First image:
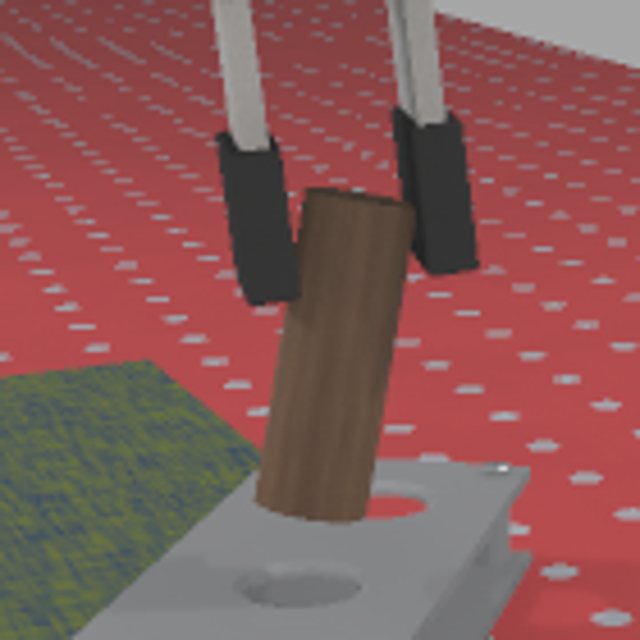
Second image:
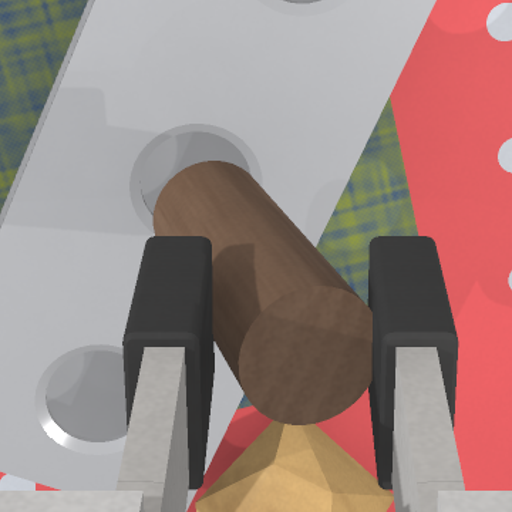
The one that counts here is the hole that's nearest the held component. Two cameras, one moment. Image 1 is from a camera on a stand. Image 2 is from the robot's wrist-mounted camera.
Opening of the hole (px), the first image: (302, 583)
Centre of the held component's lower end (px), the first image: (310, 507)
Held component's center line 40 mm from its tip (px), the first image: (352, 255)
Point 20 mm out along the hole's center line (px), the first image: (299, 460)
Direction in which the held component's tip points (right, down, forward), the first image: [-0.17, 0.98, 0.08]
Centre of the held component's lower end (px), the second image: (209, 215)
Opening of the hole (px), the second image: (196, 186)
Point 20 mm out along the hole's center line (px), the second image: (201, 238)
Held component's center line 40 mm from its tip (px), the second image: (287, 323)
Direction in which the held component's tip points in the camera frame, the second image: [-0.30, -0.24, 0.92]
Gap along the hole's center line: 12.2 mm
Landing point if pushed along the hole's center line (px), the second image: (206, 185)
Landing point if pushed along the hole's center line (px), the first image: (312, 581)
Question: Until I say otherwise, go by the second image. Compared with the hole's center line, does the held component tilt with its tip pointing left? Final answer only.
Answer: Yes
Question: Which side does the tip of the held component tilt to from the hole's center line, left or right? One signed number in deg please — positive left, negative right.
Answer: 12
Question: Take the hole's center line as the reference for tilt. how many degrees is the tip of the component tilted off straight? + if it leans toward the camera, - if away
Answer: -3°
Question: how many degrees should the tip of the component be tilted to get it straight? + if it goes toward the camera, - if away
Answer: +3°
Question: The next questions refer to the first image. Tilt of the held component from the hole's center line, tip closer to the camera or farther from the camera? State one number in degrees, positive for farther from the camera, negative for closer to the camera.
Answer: -5
